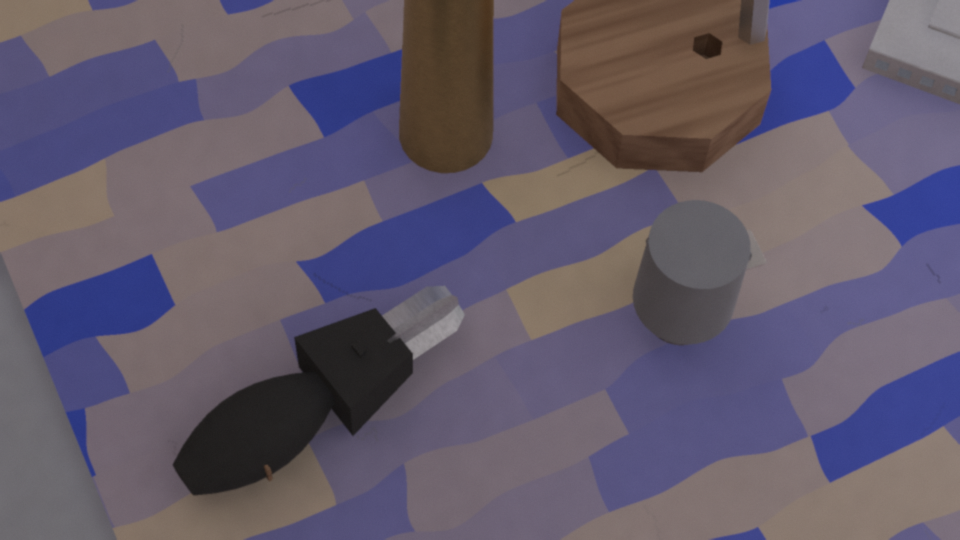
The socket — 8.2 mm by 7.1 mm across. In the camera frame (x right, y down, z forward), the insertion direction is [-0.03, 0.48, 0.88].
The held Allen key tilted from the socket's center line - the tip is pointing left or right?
Right
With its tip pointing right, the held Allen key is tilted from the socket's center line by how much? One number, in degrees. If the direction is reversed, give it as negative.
7
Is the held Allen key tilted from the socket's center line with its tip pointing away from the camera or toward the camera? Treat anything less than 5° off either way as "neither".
neither
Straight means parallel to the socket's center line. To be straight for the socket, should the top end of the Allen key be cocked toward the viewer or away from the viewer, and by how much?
Toward the viewer, 3°
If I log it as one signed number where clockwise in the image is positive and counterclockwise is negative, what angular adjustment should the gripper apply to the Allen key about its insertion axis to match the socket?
-4°
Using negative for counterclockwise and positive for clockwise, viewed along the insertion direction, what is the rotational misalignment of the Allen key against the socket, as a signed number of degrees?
+4°
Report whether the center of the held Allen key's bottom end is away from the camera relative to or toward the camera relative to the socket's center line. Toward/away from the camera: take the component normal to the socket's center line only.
Away
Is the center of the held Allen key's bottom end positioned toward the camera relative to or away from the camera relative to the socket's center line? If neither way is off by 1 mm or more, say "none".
Away
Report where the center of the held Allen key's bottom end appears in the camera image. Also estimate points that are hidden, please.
(752, 34)
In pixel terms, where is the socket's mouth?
(707, 46)
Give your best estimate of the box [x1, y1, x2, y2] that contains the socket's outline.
[692, 33, 722, 58]
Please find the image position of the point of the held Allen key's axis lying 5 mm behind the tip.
(753, 21)
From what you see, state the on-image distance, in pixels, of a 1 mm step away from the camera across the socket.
3.2
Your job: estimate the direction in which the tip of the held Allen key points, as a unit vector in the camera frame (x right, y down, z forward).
[0.07, 0.56, 0.83]
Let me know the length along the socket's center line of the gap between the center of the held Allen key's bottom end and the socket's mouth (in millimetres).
0.6 mm
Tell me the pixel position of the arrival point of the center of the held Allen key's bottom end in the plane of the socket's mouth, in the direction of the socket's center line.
(751, 36)
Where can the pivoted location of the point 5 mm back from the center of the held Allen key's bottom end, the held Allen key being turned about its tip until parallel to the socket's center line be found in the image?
(755, 22)
